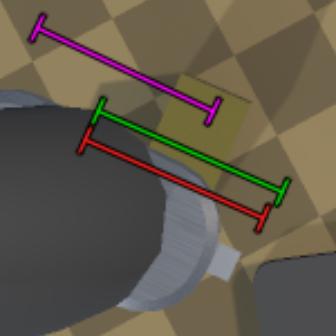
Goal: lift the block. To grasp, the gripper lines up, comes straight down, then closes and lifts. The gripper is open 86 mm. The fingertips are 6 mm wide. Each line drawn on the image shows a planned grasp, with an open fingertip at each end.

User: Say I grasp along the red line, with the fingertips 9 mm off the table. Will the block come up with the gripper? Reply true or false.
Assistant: true
